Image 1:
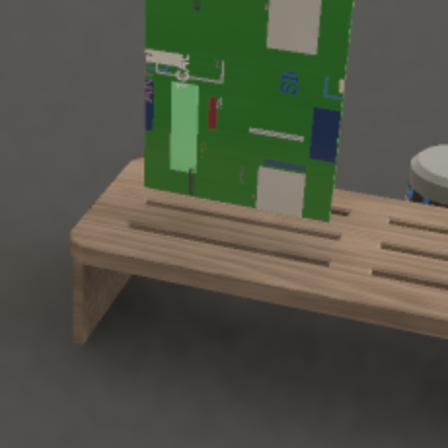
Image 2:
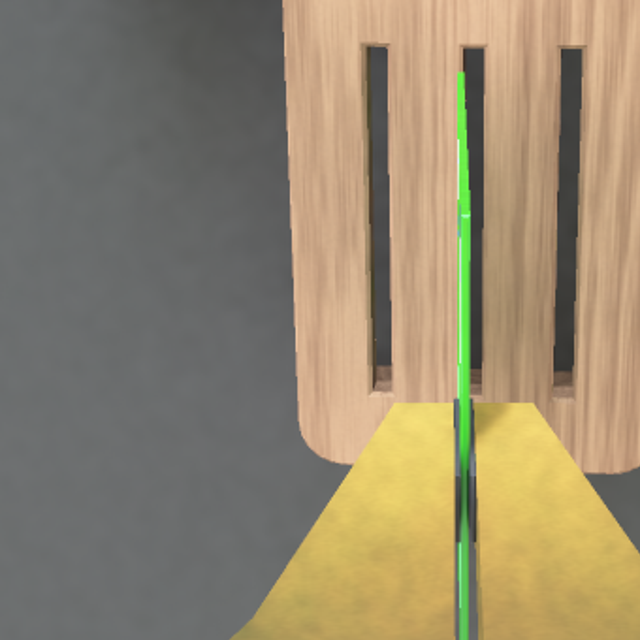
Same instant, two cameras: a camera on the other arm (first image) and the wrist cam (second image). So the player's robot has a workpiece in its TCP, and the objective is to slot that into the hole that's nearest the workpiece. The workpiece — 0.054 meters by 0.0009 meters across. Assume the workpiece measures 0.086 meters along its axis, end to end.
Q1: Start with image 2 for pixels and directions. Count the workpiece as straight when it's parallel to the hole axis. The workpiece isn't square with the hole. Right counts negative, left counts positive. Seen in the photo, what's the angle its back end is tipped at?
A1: -5°

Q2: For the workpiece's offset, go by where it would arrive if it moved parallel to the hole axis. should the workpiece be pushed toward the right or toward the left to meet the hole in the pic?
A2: toward the right

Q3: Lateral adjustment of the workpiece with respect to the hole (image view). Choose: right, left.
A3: Right

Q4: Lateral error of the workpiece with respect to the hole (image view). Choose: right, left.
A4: Left

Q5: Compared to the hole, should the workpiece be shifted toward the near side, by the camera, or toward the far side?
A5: Toward the near side, 2.3 mm.

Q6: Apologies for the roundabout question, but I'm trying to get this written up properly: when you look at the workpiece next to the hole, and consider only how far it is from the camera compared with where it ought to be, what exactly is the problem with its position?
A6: It's too far from the camera

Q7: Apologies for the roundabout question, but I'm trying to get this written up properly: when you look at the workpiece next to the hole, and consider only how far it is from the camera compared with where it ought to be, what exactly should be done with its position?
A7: Move it closer to the camera

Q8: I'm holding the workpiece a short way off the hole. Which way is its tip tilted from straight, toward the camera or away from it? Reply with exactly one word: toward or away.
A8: away
